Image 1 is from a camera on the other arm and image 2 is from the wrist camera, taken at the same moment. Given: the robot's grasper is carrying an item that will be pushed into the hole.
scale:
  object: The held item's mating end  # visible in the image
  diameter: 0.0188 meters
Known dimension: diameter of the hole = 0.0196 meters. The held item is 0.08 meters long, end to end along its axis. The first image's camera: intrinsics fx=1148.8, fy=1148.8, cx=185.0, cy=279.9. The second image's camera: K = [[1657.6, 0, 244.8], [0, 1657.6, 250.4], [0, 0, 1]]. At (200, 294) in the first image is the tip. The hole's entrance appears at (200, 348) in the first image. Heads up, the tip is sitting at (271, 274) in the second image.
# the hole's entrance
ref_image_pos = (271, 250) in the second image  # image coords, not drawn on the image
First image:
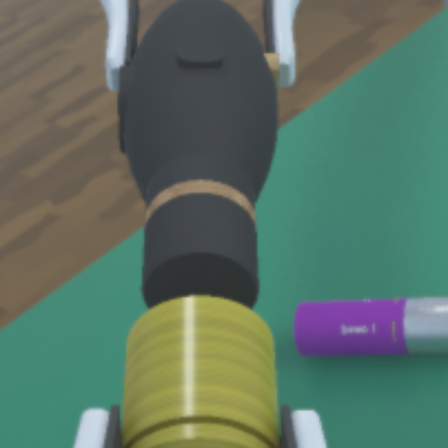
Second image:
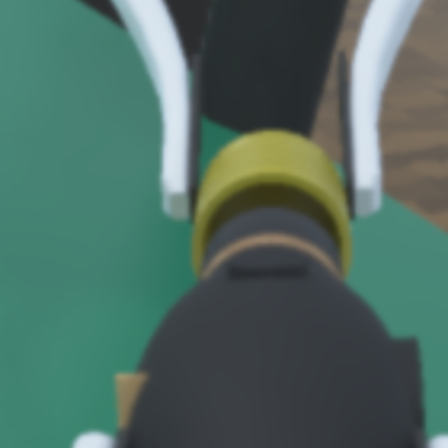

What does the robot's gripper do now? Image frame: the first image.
It's lined up and straight, so guide it straight in.
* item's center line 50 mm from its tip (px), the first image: (200, 110)
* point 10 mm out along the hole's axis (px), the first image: (200, 302)
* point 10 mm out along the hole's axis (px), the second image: (271, 272)
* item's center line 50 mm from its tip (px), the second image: (271, 420)
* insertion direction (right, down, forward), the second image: [0.02, -0.29, 0.96]
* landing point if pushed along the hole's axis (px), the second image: (271, 249)
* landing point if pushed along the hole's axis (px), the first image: (200, 348)
